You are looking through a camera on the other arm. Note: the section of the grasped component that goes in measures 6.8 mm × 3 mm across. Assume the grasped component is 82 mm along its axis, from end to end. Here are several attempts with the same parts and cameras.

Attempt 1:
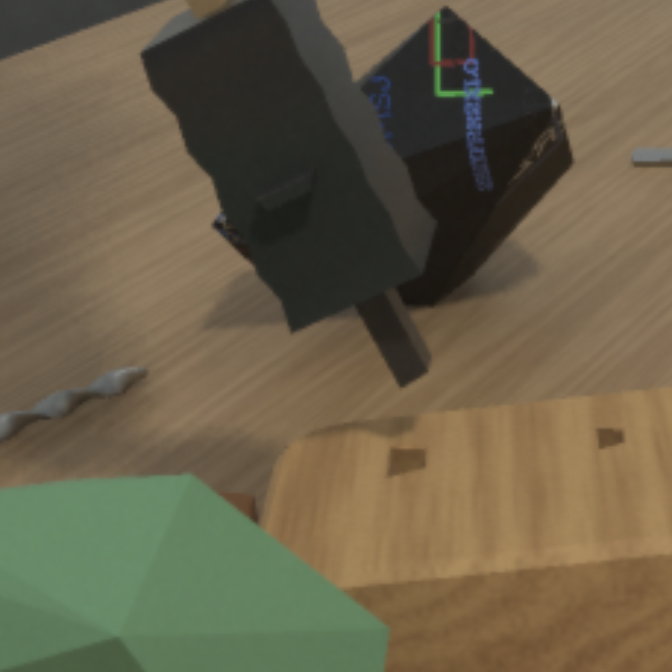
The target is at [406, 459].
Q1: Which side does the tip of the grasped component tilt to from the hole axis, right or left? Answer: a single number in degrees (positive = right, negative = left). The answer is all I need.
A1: 20
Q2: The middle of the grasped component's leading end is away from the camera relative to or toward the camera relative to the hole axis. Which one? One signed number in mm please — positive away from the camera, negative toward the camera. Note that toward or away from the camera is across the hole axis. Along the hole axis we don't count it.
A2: 3.8
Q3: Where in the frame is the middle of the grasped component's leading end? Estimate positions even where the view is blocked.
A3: [417, 370]
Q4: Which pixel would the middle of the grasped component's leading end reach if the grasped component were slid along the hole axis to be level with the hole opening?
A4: [427, 442]

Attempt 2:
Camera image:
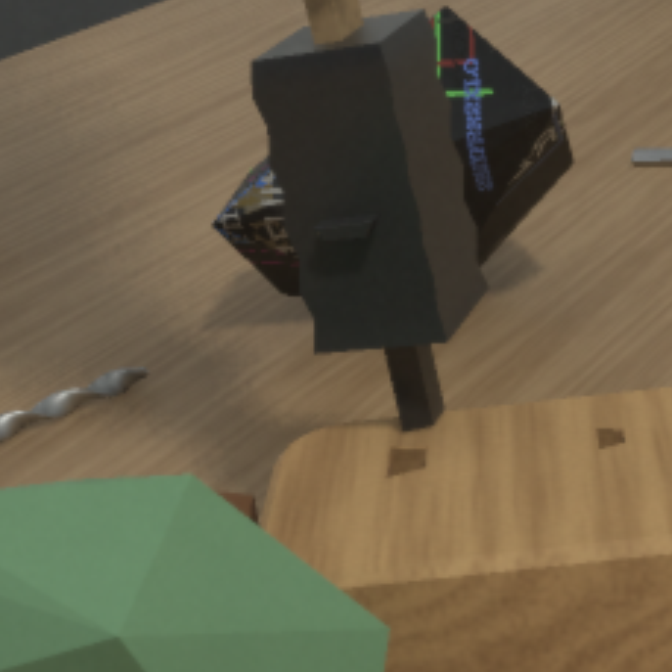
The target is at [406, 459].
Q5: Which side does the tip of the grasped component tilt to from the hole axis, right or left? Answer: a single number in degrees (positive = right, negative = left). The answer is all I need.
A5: 5
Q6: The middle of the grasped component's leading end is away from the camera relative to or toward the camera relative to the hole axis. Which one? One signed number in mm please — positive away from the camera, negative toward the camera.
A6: 9.4
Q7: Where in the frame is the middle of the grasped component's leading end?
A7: [426, 418]
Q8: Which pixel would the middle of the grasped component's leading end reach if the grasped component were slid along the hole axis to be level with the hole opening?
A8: [426, 421]

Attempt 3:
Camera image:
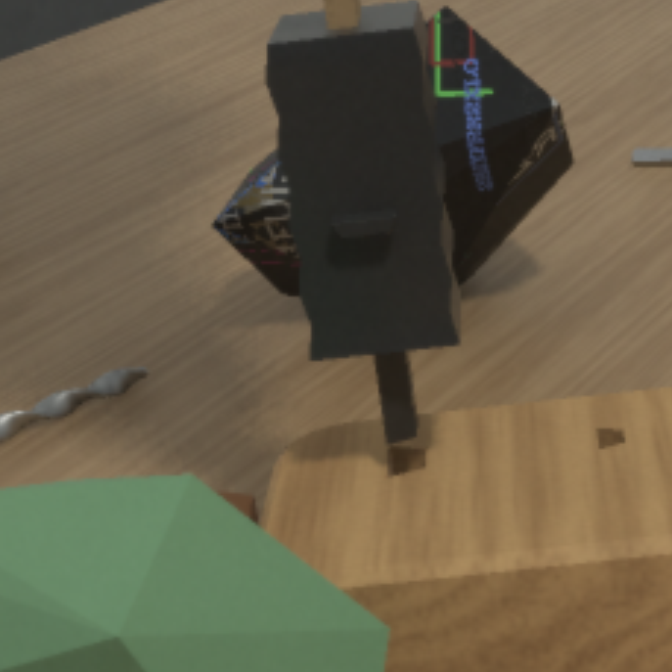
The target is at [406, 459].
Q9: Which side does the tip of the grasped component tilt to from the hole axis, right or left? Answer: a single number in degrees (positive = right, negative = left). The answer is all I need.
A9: 0
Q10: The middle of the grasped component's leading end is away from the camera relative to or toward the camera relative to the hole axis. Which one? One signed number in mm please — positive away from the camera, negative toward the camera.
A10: 0.0
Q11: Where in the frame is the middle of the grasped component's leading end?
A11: [402, 431]
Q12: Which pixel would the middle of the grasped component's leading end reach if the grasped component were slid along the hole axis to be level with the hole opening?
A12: [406, 459]

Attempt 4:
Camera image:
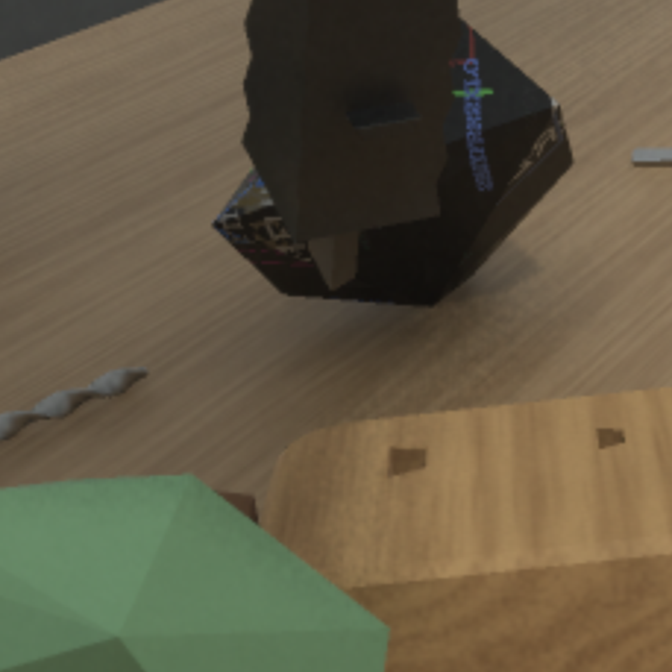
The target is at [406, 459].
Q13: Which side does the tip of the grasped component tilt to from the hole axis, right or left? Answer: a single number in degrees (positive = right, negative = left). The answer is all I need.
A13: -10
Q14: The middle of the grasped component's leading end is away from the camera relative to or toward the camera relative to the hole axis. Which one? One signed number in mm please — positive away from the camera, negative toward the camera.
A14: 2.4
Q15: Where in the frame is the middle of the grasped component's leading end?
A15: [333, 267]
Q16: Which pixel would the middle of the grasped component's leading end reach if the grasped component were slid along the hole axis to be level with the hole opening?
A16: [361, 456]

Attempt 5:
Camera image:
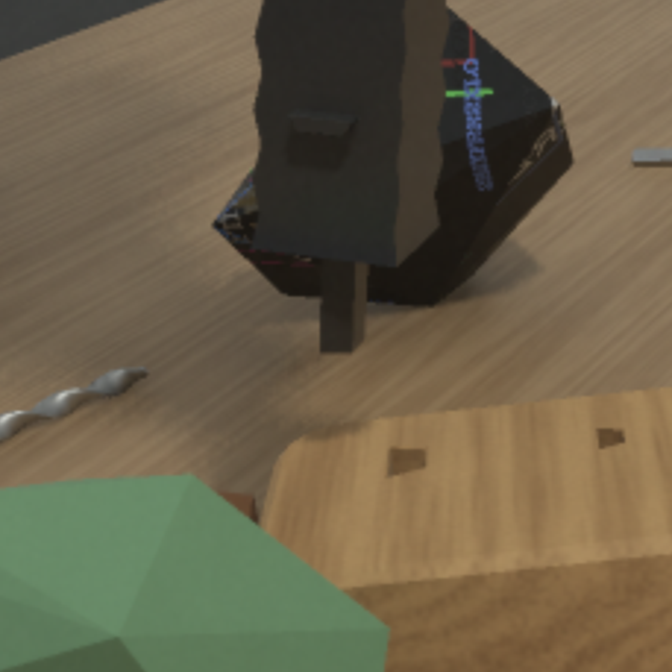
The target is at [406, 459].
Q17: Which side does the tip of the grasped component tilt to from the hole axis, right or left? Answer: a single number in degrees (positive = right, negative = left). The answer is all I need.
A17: -10
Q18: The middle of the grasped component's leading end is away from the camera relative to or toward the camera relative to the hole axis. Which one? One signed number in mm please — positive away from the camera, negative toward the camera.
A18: 1.9
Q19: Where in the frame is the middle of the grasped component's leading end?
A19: [344, 344]
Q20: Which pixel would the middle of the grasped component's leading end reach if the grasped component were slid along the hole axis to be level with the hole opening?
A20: [361, 458]
